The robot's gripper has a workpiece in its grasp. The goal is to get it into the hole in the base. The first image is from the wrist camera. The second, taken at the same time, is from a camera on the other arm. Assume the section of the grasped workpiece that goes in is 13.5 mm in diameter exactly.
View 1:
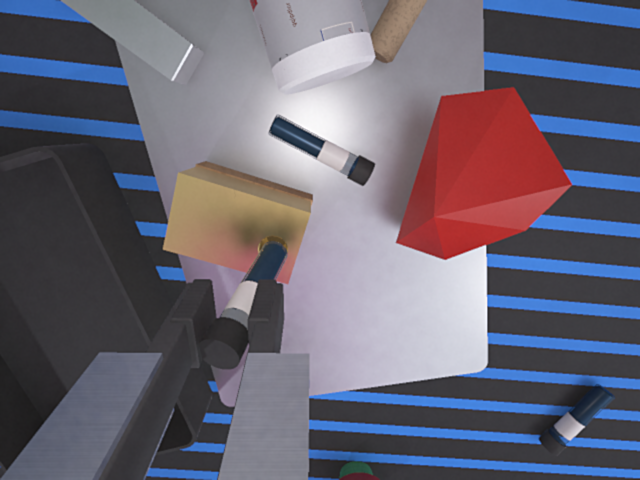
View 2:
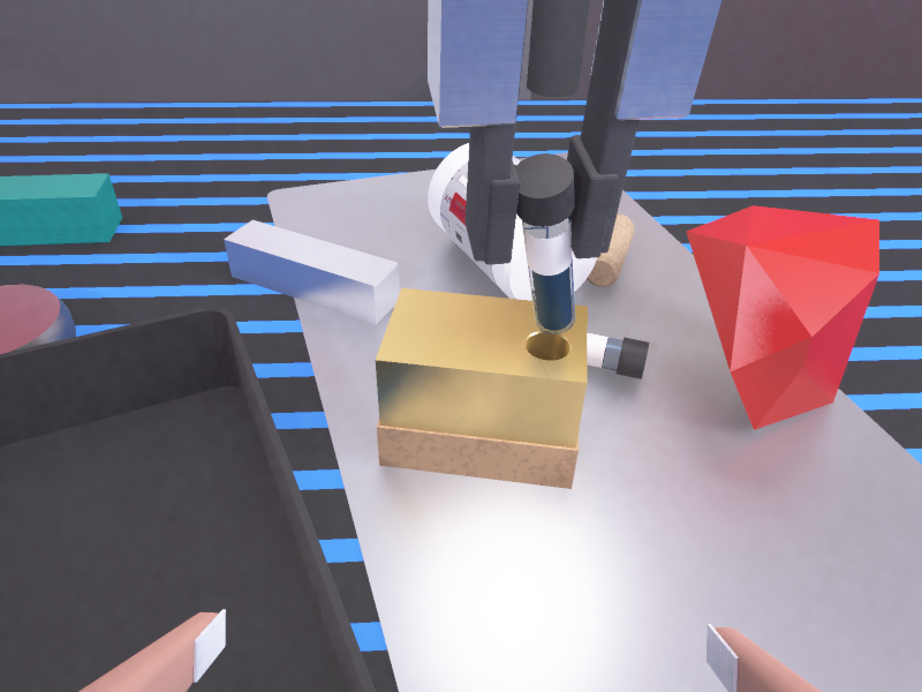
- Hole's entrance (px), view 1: (273, 249)
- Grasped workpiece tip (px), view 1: (275, 251)
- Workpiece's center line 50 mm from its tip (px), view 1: (236, 322)
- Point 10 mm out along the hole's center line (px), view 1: (271, 256)
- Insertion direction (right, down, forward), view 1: [-0.02, -0.30, 0.95]
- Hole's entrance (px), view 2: (547, 345)
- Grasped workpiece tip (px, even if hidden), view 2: (555, 319)
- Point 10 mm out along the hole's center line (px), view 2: (550, 321)
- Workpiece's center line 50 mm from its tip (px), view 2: (545, 217)
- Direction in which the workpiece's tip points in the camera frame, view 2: [0.17, 0.54, 0.83]
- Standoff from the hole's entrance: 9.0 mm
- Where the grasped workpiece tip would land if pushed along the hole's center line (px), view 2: (552, 340)
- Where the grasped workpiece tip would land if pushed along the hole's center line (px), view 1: (277, 245)
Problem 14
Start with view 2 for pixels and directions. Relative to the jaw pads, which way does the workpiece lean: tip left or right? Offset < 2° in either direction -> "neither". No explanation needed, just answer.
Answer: Right
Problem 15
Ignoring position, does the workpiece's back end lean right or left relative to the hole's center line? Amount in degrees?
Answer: Left, 7°
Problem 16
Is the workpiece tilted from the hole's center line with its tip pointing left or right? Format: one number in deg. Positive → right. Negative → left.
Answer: 7
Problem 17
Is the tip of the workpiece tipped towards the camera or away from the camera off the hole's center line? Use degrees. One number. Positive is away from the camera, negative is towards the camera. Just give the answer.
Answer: 20
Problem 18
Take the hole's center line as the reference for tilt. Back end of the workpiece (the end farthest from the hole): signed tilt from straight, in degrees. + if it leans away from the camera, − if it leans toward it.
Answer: -20°
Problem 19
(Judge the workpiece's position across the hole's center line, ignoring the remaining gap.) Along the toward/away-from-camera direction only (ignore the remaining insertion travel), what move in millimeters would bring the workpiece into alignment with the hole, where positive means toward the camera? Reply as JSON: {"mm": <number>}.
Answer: {"mm": 3.1}
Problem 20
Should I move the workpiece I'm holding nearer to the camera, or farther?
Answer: I should move it nearer.
